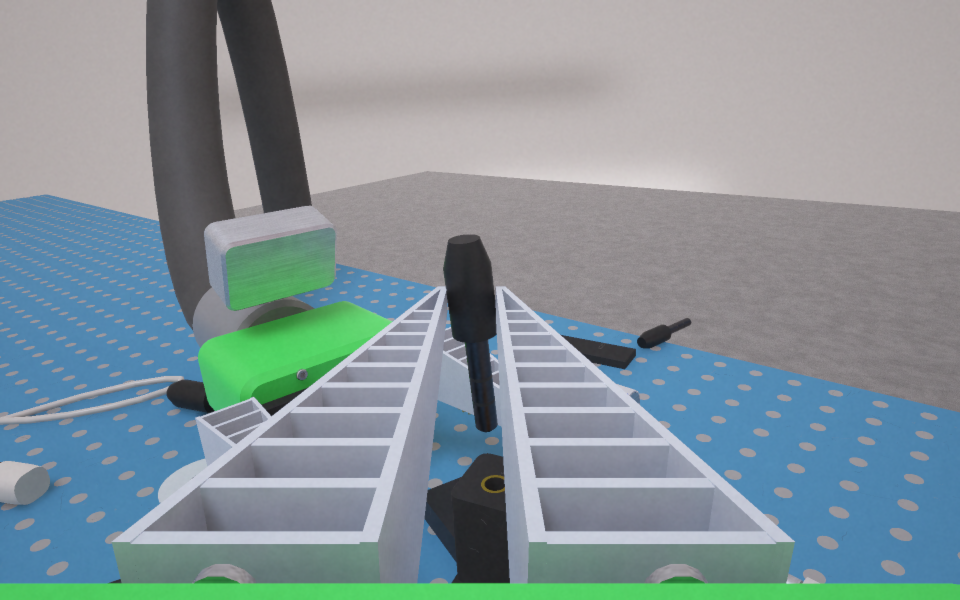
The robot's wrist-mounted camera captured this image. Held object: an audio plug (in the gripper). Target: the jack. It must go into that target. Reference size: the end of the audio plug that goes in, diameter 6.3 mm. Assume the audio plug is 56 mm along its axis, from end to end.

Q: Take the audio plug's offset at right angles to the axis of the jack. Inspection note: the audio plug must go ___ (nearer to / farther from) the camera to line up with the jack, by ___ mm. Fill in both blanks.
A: Farther from, 6 mm
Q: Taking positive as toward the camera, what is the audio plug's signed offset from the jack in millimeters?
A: +6 mm
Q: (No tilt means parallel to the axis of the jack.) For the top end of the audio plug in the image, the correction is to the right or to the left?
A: right
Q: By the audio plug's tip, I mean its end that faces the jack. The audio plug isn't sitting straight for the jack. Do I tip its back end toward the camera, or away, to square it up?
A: Away
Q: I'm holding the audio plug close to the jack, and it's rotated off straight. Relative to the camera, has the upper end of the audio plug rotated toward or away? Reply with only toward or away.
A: toward
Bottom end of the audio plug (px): [487, 427]
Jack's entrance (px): [495, 484]
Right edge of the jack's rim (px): [506, 483]
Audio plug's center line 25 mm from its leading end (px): [477, 349]
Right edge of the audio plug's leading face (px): [494, 426]
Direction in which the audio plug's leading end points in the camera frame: [0.11, 0.92, 0.37]
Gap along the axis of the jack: 24 mm
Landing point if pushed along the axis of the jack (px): [490, 496]
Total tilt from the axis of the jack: 3.9°
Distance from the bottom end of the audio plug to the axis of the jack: 6 mm
